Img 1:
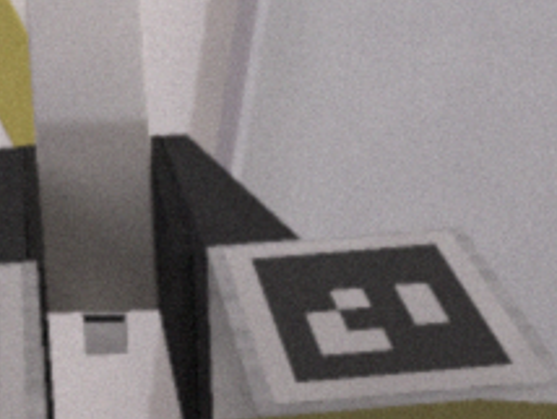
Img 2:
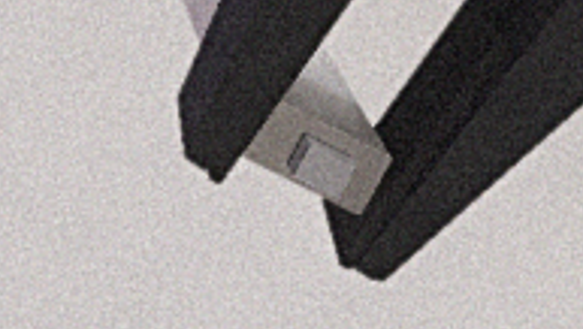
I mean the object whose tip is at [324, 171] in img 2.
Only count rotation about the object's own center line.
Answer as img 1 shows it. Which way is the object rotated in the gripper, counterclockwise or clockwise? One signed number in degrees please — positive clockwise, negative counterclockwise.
7
